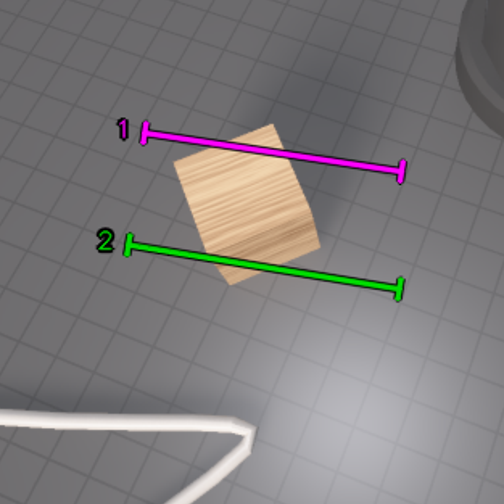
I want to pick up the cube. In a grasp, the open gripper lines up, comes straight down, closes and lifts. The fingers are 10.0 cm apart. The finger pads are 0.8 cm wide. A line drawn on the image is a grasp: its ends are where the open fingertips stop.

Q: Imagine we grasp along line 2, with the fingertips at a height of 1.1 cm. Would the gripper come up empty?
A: Yes
